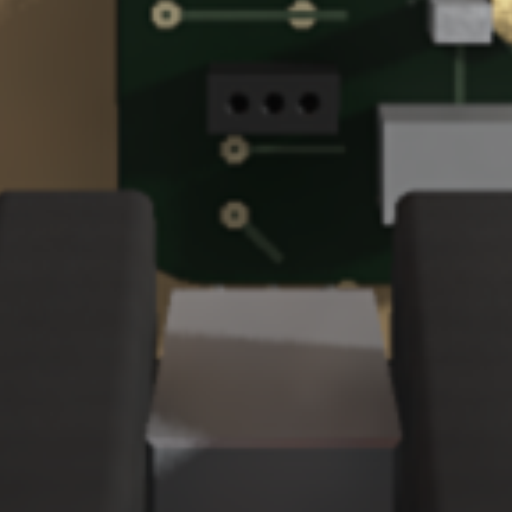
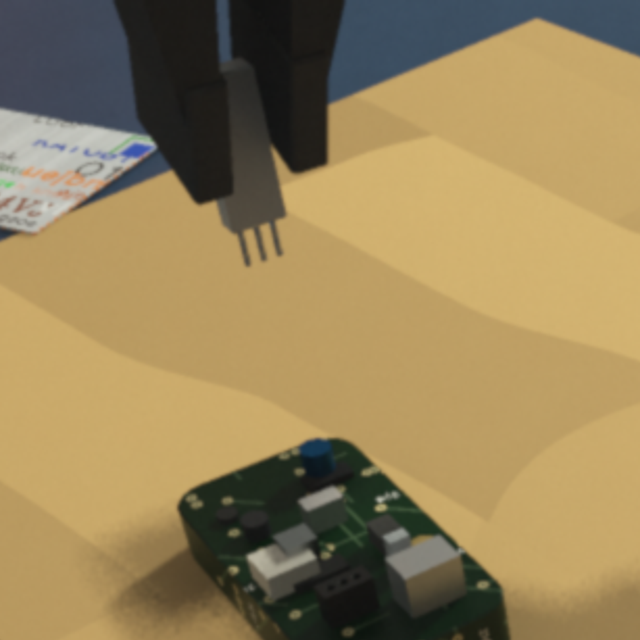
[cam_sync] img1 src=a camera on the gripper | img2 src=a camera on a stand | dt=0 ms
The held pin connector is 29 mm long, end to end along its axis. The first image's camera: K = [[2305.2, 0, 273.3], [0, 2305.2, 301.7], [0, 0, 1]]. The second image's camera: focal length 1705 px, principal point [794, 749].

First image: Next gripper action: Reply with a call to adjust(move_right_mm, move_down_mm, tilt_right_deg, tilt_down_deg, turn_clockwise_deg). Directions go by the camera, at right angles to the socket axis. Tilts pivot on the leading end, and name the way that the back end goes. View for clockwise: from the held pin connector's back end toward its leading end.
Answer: adjust(0.0, 0.1, 0, 0, 0)
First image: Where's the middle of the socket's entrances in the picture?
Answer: [273, 103]
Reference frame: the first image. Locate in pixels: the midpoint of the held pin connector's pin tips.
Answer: [272, 296]
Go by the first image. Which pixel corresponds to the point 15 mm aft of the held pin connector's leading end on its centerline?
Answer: [273, 382]
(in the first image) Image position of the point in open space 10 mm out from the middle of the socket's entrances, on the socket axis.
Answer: [273, 125]
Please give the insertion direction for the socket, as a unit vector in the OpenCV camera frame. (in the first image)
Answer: [0.00, -0.23, 0.97]
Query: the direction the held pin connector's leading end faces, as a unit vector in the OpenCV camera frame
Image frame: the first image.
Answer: [0.00, -0.23, 0.97]
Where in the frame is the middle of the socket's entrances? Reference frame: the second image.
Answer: [343, 581]
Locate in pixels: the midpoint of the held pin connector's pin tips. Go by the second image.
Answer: [264, 259]
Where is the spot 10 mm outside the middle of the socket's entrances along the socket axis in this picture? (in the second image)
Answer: [332, 536]
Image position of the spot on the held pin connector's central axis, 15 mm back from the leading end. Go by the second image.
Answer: [241, 163]
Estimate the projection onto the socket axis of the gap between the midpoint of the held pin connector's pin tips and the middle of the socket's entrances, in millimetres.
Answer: 62
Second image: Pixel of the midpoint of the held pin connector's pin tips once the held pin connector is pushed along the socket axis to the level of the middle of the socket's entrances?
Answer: [342, 581]
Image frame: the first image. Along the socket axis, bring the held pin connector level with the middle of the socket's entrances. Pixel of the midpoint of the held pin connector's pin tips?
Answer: [273, 101]
